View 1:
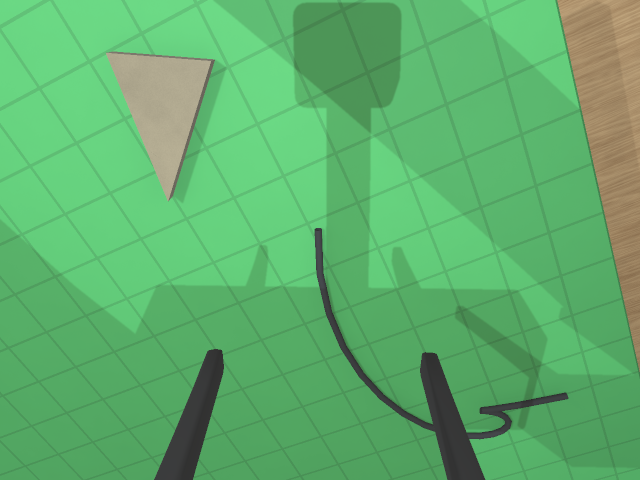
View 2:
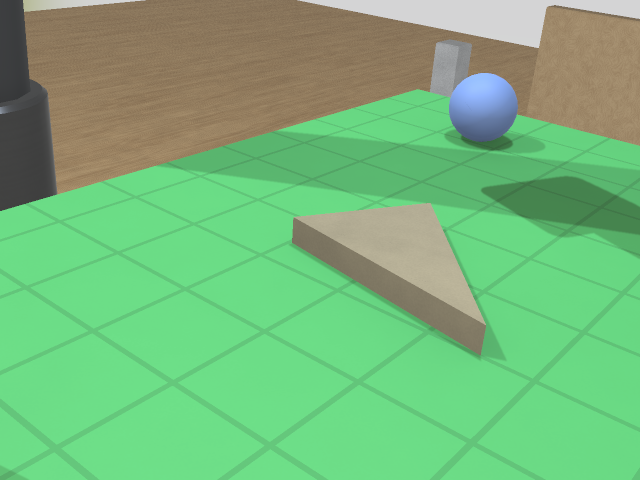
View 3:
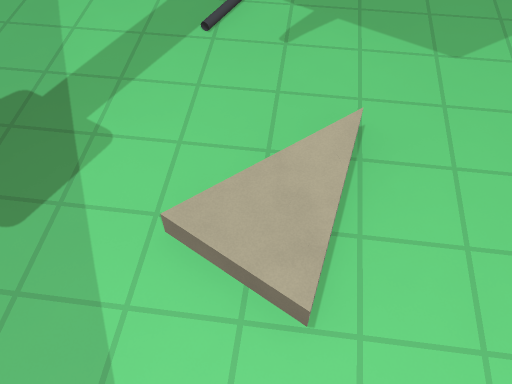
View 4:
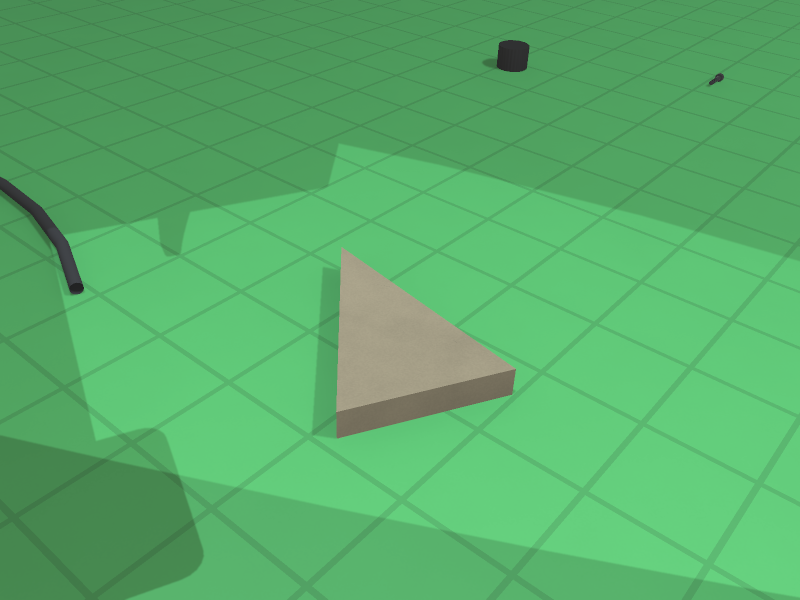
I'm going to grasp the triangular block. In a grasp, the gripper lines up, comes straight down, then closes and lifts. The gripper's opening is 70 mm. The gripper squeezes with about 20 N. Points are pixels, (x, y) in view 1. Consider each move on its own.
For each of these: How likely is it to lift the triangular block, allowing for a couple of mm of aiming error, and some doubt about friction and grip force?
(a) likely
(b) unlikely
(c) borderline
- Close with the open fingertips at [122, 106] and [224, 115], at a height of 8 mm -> a
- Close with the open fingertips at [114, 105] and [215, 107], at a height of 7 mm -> a
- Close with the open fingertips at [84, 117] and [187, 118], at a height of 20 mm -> b
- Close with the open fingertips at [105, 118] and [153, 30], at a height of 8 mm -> c
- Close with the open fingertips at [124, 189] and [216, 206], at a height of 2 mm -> a
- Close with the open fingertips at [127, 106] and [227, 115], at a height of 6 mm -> a
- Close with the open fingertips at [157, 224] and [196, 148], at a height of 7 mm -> b
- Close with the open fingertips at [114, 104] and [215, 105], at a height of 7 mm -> a
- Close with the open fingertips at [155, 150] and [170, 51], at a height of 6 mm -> b
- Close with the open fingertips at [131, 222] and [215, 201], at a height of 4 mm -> b
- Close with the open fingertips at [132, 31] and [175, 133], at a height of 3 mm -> b
